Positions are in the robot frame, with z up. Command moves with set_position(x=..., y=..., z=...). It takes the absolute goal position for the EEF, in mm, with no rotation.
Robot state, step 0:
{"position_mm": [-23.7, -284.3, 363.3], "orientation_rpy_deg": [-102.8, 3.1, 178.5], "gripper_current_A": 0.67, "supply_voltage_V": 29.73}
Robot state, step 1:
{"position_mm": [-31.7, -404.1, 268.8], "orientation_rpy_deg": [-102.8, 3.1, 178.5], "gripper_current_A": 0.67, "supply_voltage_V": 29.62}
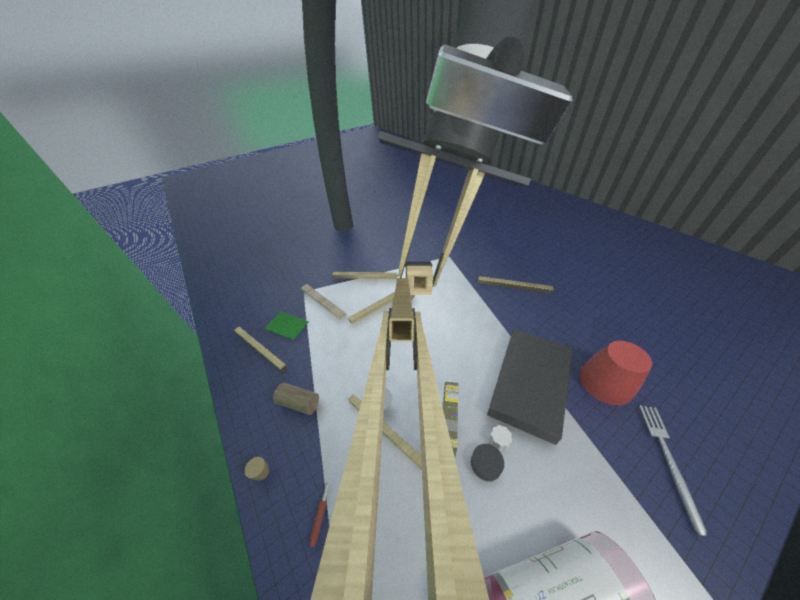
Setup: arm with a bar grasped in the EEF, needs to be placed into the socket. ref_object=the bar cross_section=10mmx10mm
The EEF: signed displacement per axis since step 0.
[-8.0, -119.8, -94.5]

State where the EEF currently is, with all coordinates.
[-31.7, -404.1, 268.8]
